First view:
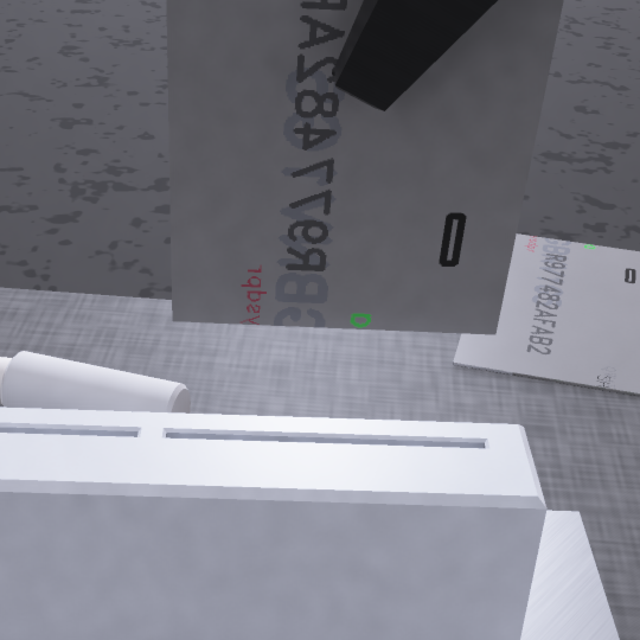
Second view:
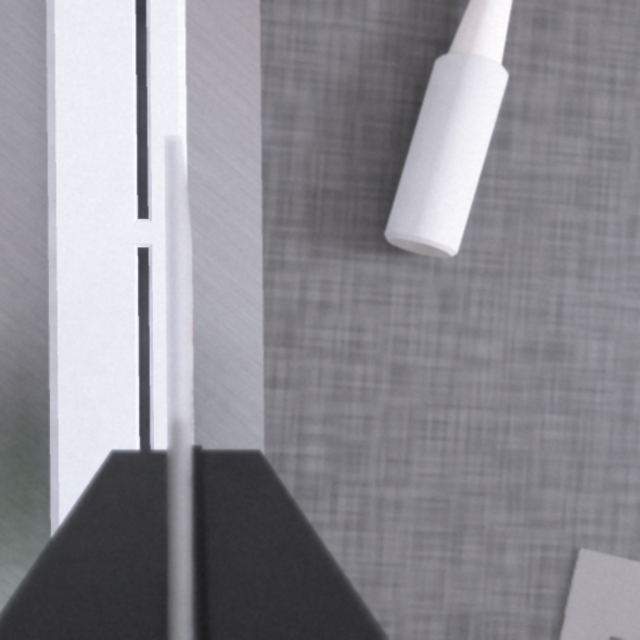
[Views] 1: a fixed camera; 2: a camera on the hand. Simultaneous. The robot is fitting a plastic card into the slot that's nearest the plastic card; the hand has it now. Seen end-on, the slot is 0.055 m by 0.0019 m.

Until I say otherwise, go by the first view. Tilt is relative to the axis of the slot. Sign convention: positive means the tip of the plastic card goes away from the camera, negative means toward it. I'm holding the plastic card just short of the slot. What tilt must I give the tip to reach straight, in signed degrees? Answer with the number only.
-7
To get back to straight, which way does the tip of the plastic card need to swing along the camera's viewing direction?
Toward the camera
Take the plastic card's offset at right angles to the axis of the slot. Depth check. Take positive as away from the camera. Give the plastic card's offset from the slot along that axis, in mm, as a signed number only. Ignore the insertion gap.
+5.6
